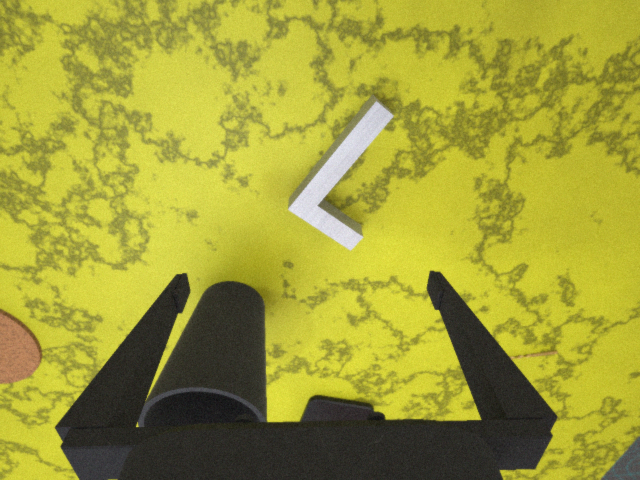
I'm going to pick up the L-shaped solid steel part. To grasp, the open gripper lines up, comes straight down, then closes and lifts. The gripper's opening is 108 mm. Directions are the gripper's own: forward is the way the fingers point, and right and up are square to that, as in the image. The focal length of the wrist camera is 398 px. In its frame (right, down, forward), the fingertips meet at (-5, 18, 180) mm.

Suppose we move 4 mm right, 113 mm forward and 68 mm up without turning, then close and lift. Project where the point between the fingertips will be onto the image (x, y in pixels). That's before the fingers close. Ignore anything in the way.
(314, 76)

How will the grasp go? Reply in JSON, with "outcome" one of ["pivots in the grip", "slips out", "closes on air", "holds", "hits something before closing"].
{"outcome": "closes on air"}

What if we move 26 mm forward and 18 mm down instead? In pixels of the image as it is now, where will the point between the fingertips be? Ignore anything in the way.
(309, 277)

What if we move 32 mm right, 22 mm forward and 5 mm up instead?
(374, 243)
